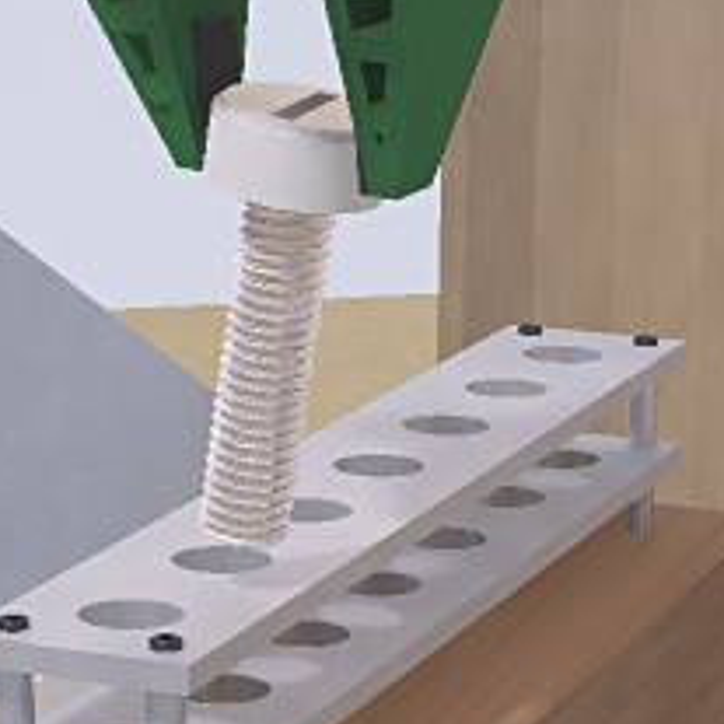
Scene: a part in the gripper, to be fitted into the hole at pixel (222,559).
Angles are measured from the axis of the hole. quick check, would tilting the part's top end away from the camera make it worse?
no

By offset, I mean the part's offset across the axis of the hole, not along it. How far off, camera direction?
12.3 mm too close to the camera.

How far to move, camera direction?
12.3 mm away from the camera.

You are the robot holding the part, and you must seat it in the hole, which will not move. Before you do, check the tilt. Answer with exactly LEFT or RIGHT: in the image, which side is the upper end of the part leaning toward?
RIGHT

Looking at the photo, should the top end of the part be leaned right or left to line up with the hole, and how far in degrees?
Left, 7.4°

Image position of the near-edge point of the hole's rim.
(221, 573)

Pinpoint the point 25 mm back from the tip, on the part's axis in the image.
(269, 348)

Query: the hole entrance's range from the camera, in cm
48.2 cm

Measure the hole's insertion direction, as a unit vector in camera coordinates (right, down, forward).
[-0.02, 0.97, 0.26]

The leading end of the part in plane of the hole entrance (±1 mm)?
no

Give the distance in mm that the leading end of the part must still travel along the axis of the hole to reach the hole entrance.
7.3 mm

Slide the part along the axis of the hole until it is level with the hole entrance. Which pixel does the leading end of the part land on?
(242, 585)

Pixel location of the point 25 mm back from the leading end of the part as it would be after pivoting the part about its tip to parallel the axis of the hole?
(244, 340)
